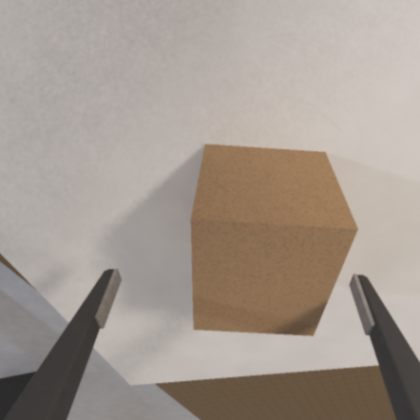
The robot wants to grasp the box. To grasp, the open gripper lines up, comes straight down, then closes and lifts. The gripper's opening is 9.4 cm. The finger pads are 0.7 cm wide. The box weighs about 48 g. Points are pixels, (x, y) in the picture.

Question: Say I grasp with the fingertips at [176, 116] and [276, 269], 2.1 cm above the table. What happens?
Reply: A finger hits the box on the way in.
